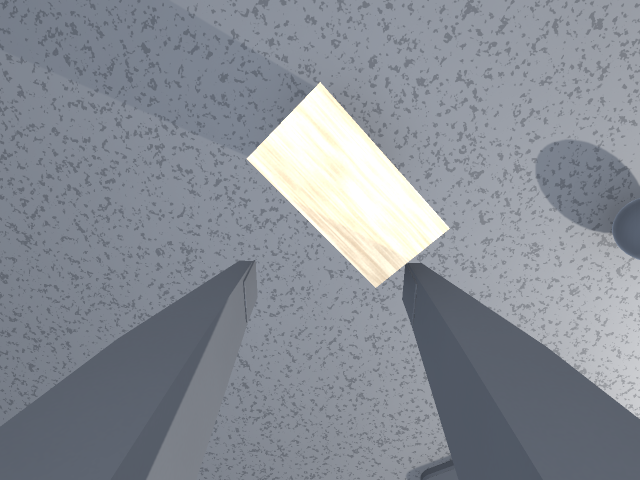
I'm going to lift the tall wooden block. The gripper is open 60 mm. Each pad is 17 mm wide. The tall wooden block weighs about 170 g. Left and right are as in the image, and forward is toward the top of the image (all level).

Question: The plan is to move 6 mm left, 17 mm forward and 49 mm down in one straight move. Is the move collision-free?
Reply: No.

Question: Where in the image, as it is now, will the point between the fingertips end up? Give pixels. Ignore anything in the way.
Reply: (318, 208)
